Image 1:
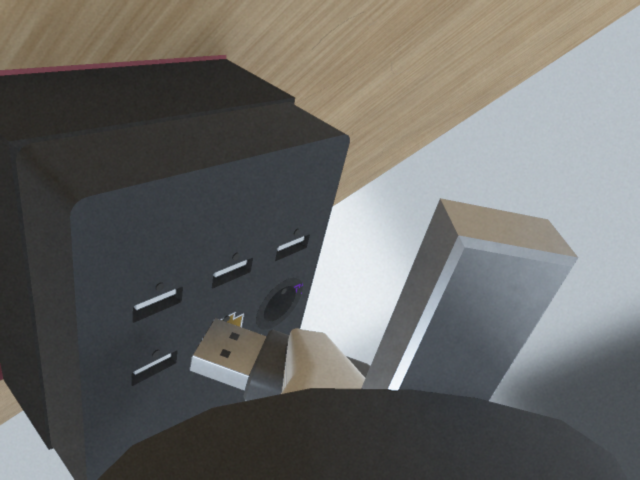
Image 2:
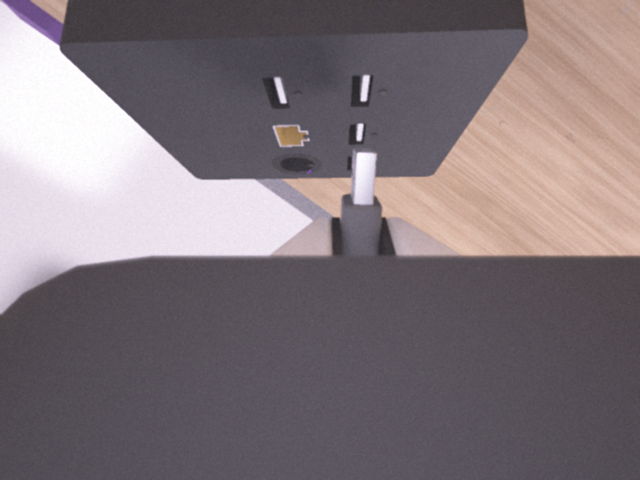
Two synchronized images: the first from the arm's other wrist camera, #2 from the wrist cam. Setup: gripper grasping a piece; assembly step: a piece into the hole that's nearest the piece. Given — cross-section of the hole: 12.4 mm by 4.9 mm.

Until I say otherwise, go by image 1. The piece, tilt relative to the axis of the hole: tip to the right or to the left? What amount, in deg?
left, 24°
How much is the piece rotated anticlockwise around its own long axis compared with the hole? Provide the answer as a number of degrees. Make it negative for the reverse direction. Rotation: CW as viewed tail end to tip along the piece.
-2
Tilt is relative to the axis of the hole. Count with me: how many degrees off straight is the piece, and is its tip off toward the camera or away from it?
20 degrees, toward the camera.
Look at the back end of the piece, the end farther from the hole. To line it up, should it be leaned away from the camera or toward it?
Toward it
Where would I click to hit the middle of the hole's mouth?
[158, 304]
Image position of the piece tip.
[202, 343]
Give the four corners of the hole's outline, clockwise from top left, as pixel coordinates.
[132, 306], [183, 286], [181, 302], [132, 323]
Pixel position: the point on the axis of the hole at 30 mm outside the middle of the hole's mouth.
[246, 394]
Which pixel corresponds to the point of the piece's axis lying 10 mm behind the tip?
[247, 359]
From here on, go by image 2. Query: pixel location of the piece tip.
[364, 150]
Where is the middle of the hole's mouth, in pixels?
[361, 92]
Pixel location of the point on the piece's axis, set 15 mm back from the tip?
[360, 211]
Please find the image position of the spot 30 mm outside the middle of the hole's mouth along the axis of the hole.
[364, 210]
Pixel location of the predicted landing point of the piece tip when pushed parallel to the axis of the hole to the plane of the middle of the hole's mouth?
[362, 94]
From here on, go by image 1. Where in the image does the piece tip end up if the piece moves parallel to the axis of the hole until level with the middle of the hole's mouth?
[161, 301]
